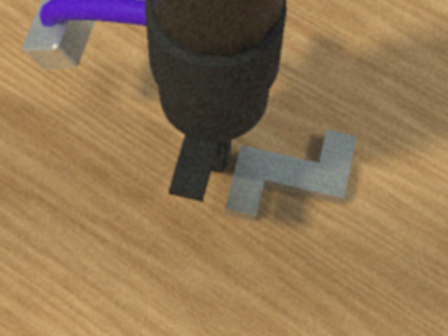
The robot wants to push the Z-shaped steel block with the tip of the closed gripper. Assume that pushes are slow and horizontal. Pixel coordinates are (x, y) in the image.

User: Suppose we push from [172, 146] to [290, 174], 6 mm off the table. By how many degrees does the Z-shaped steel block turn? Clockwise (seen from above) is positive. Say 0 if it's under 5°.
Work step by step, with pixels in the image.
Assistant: In the image, it goes mostly right.
The center of mass is at [291, 174].
The push's line passes through the center of mass.
Pushing right, through the center of mass, slides it with almost no turn.
Answer: 0
